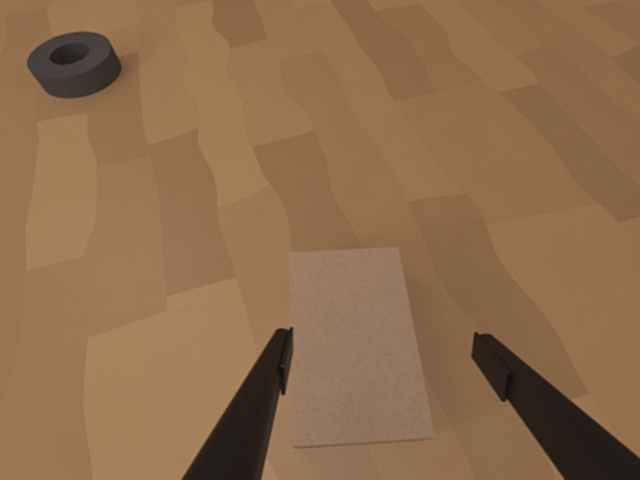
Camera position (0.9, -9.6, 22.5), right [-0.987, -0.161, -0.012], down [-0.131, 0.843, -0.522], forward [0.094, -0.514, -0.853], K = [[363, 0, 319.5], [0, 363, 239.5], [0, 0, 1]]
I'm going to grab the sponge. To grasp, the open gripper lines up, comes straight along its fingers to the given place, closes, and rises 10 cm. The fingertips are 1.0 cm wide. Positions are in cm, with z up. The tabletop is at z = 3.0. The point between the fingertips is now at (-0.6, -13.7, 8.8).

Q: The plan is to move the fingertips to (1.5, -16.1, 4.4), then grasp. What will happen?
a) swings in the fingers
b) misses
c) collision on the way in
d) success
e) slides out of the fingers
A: c

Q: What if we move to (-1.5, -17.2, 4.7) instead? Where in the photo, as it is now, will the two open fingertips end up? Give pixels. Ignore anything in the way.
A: (329, 298) and (459, 301)

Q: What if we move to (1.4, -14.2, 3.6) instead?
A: (264, 352) and (395, 355)
